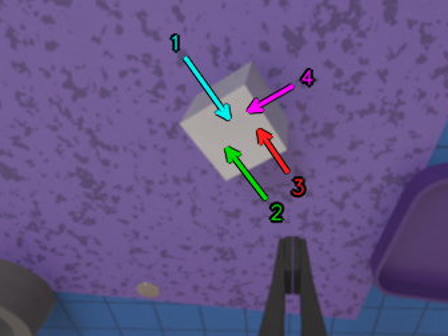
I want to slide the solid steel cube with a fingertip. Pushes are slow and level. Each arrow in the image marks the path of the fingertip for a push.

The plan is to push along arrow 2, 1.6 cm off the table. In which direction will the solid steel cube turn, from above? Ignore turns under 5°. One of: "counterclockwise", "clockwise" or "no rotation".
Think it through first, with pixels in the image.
The push goes from [265, 198] to [227, 149].
In the image, it goes mostly up.
The center of mass is at [239, 121]. Projected to the push's height, it's at [240, 115].
The push's line passes left of the center of mass.
Pushing up, left of the center of mass, turns it clockwise.
Answer: clockwise
